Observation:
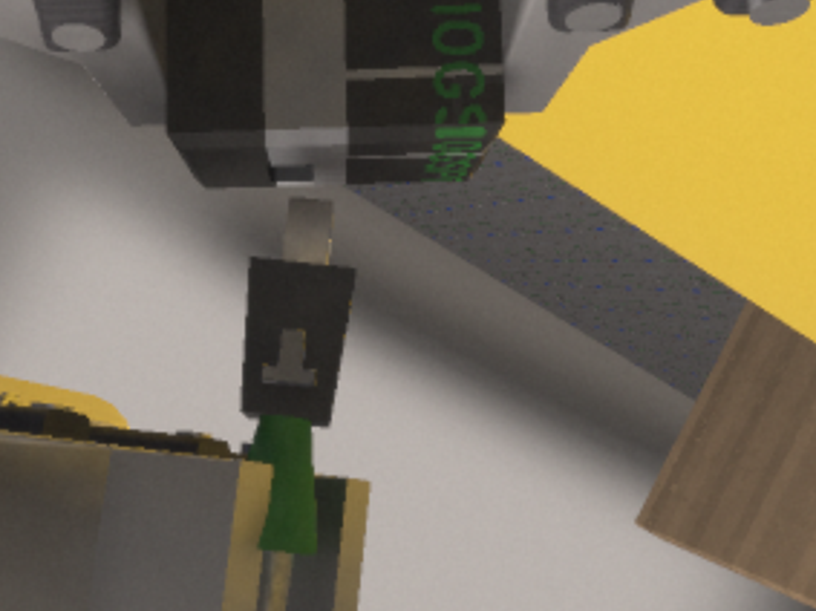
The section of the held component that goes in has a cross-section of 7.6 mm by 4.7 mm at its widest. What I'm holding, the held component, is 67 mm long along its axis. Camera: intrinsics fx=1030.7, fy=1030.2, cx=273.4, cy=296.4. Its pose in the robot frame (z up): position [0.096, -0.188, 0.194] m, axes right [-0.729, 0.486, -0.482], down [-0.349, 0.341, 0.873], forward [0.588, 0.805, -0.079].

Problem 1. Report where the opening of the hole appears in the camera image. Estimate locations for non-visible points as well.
(291, 173)
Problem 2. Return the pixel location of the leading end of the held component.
(312, 208)
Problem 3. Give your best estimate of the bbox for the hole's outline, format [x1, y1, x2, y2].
[265, 164, 314, 182]
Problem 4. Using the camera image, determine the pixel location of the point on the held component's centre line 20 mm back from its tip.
(290, 391)
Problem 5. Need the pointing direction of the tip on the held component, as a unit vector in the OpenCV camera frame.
[0.12, -0.98, 0.18]
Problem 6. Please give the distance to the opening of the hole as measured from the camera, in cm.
11.5 cm
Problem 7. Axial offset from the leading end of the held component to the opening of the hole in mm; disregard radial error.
4 mm
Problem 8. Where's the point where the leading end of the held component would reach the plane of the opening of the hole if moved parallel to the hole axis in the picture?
(311, 168)
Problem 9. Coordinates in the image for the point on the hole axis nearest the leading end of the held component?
(291, 212)
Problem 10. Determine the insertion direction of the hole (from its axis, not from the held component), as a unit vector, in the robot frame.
[0.42, -0.26, -0.87]
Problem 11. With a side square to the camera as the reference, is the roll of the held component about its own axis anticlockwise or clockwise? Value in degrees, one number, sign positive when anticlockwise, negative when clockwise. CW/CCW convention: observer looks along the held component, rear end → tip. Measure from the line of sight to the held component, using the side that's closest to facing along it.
3
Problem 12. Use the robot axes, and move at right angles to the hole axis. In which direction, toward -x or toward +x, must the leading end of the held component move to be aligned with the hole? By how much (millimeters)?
3 mm +x
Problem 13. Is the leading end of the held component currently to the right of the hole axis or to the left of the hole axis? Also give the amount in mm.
2 mm right
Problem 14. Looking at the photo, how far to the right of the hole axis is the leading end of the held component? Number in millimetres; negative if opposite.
2
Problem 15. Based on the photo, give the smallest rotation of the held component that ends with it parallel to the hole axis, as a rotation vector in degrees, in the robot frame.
[-8, -4, -2]
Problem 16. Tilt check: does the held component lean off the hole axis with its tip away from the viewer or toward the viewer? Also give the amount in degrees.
5 degrees away
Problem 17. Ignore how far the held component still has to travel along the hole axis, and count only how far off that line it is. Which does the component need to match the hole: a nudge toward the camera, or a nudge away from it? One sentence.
It needs a nudge away from the camera.
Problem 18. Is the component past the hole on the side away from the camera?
No
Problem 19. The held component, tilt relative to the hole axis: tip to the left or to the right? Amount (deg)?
8 degrees right
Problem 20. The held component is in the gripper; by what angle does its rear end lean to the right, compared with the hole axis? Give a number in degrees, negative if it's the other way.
-8
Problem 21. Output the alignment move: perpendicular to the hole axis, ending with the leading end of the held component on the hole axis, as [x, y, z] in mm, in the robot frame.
[3.0, 1.1, 1.1]
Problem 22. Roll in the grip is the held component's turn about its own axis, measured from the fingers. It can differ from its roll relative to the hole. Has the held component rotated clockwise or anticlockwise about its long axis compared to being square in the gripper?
Clockwise
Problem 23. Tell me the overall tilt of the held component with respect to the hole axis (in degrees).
9
